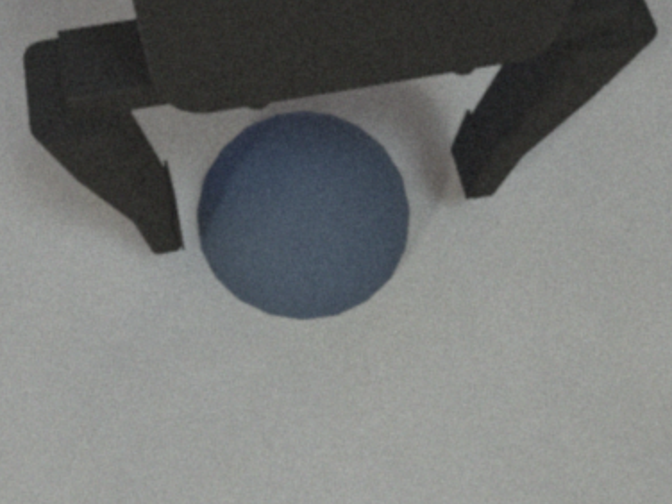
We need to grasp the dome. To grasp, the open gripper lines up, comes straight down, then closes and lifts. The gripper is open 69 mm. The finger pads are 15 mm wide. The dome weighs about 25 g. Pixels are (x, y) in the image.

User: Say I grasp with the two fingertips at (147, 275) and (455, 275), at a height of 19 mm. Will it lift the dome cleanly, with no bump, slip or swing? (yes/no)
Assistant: no
